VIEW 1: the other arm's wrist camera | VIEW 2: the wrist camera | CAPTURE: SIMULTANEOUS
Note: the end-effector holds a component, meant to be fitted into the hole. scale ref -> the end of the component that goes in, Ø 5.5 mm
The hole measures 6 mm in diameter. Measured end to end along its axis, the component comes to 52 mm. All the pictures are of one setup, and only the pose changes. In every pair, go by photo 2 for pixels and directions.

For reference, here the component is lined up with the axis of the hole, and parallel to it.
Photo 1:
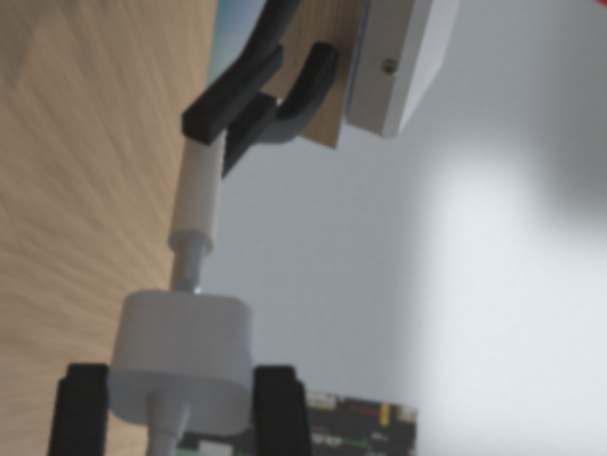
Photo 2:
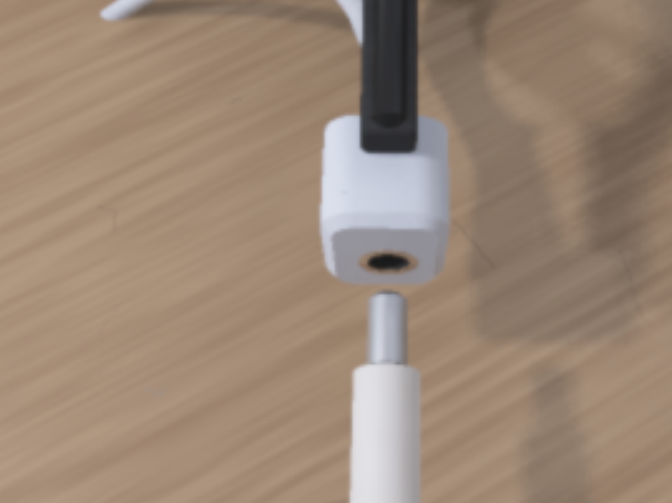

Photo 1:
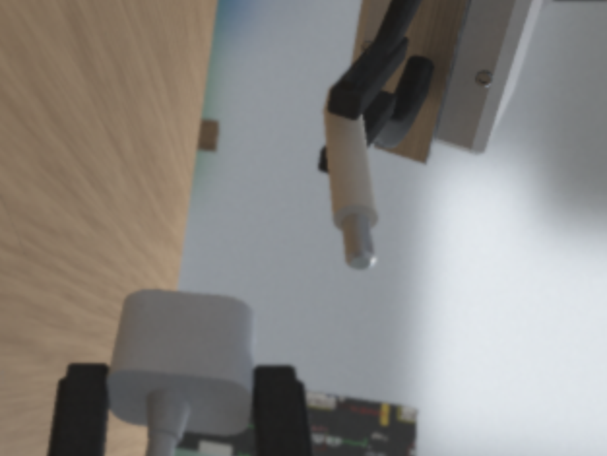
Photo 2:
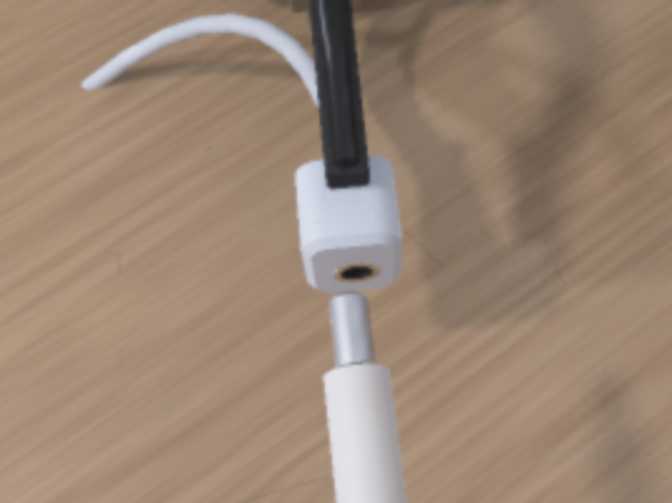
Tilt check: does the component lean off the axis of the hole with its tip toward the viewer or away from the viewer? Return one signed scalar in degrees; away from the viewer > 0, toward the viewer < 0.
-2
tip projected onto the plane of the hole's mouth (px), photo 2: [336, 187]
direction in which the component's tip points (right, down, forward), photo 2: [-0.11, -0.92, 0.38]

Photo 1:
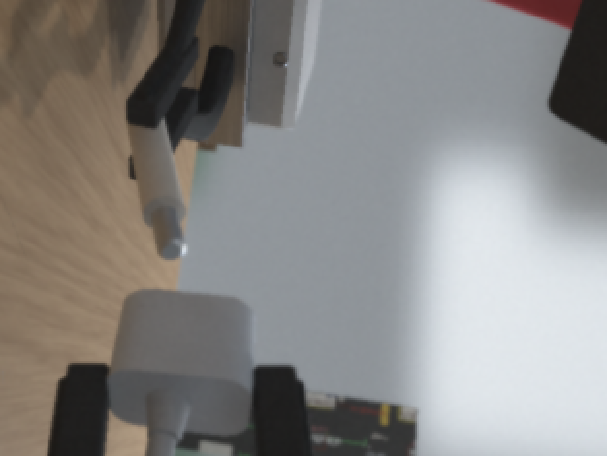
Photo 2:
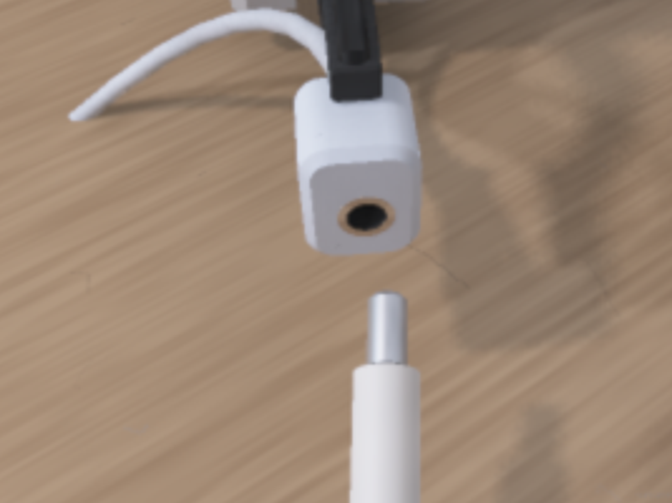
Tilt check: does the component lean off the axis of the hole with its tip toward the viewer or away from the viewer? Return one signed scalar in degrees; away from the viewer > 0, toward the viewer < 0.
-15
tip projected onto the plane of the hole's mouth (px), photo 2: [379, 229]
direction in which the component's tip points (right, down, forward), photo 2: [0.03, -0.92, 0.40]

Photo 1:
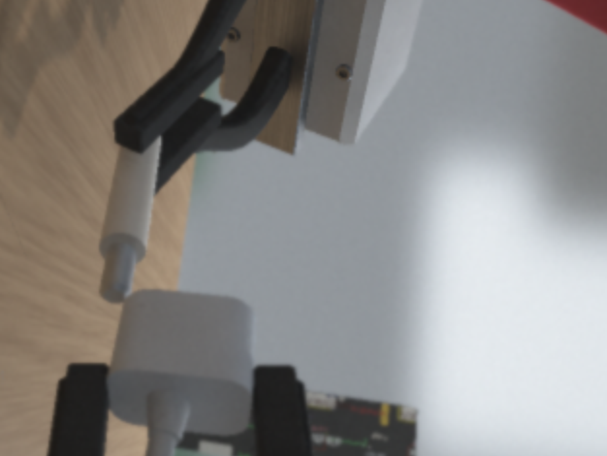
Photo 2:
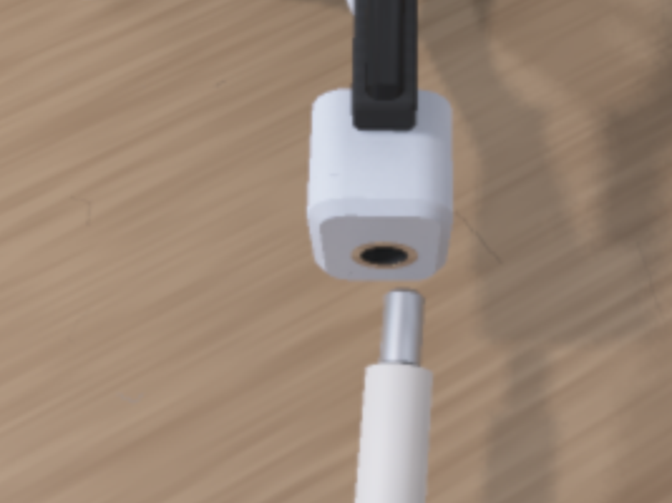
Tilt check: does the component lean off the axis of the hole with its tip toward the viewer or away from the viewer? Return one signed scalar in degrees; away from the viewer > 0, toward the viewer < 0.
-3
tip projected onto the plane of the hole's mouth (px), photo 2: [405, 290]
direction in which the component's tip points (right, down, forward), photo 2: [0.09, -0.93, 0.35]

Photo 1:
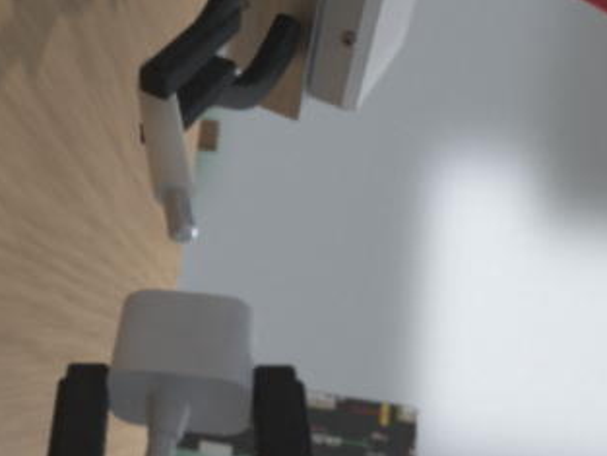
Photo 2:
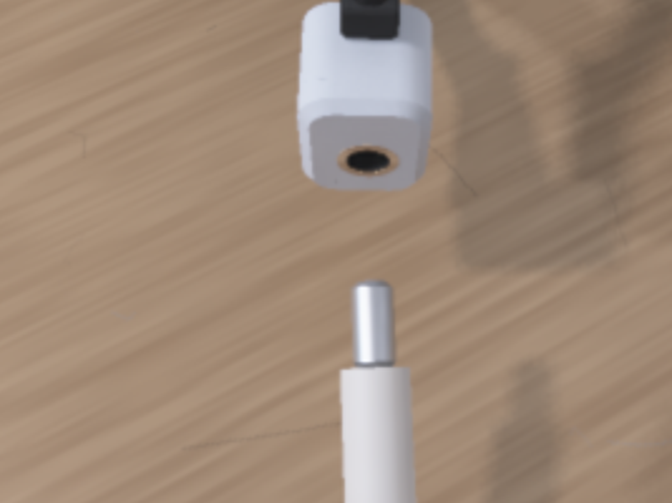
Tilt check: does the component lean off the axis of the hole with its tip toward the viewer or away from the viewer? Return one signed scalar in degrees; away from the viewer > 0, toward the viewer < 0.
-15
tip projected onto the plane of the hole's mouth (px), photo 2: [374, 167]
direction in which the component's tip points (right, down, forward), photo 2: [-0.04, -0.99, 0.15]
